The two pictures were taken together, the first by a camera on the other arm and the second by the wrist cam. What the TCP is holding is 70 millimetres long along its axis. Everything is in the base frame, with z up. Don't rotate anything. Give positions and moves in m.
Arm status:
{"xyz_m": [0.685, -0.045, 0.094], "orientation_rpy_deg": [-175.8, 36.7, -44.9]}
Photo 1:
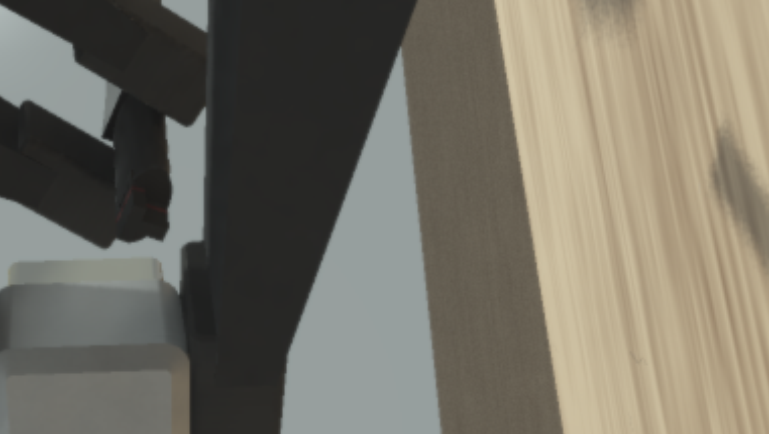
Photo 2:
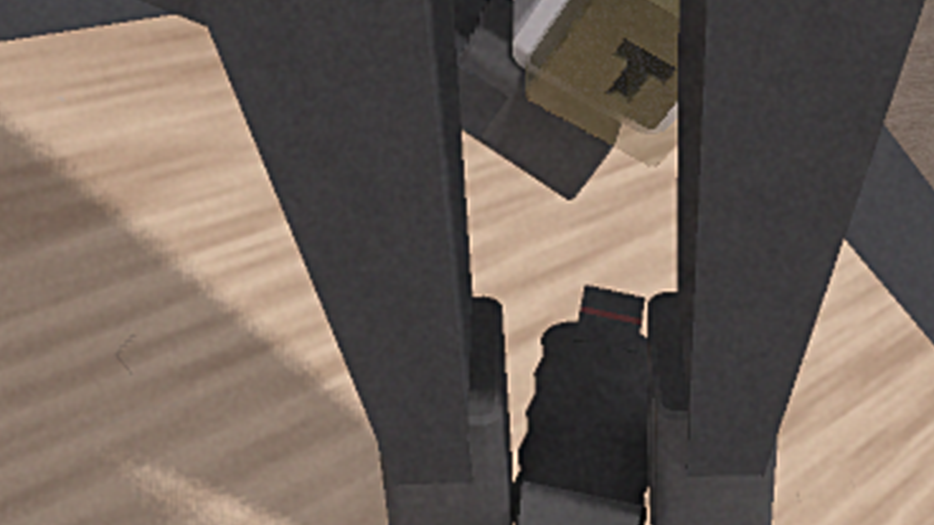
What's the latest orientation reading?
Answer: [-175.8, 36.7, -44.9]
